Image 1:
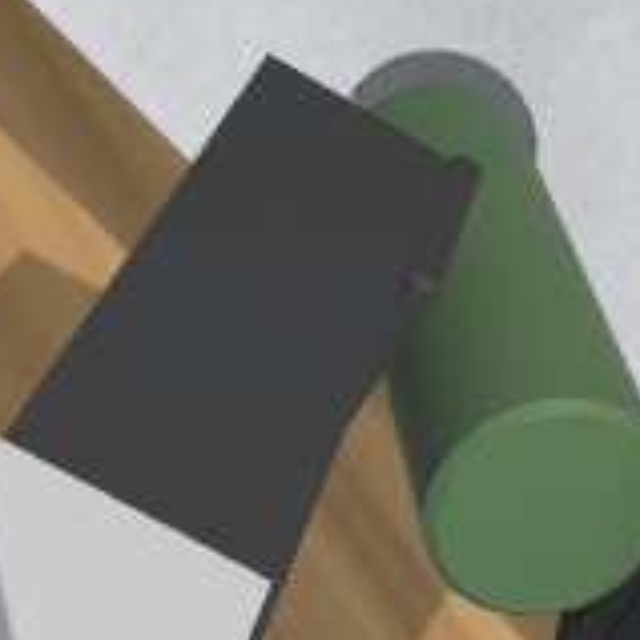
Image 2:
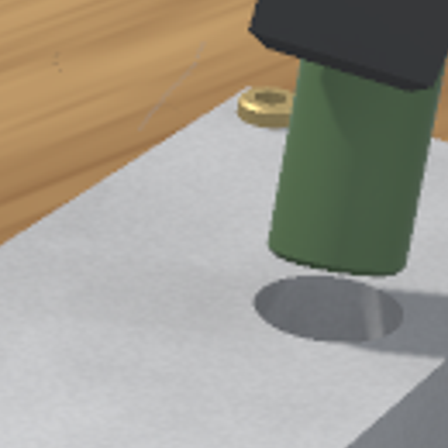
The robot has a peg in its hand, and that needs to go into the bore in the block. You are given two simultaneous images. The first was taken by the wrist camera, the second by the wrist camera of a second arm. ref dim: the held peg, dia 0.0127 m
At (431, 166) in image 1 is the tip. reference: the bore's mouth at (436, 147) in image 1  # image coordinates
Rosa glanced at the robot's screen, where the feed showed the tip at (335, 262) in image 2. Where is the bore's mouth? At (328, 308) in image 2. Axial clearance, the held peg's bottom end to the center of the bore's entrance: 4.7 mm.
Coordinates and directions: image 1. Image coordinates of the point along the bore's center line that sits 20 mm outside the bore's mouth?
(408, 236)
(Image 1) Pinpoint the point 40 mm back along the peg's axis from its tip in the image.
(548, 500)
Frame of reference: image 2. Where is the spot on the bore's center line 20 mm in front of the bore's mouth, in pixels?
(356, 104)
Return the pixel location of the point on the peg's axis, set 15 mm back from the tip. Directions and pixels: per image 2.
(366, 97)
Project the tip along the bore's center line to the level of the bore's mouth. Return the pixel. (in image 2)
(328, 308)
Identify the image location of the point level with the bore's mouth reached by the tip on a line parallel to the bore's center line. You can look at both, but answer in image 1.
(437, 147)
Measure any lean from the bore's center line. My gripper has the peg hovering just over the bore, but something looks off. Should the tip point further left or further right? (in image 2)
Further right.
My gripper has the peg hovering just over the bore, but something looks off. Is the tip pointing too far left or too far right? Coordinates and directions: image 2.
Too far left.
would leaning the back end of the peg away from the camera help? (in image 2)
no
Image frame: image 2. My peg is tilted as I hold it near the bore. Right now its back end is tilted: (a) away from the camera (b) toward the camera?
a
